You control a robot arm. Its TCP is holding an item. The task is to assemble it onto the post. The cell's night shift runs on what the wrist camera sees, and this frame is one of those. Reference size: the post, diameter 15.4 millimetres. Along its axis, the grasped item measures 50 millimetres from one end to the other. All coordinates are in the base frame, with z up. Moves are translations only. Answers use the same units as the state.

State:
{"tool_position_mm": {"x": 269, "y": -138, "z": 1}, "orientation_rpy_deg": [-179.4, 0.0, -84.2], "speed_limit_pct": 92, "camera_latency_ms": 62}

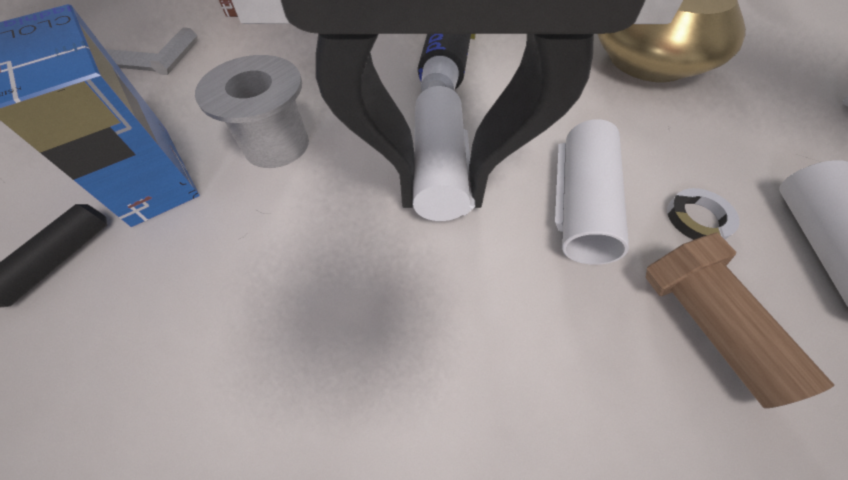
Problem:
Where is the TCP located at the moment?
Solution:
{"x": 269, "y": -138, "z": 1}
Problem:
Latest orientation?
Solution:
[-179.4, 0.0, -84.2]
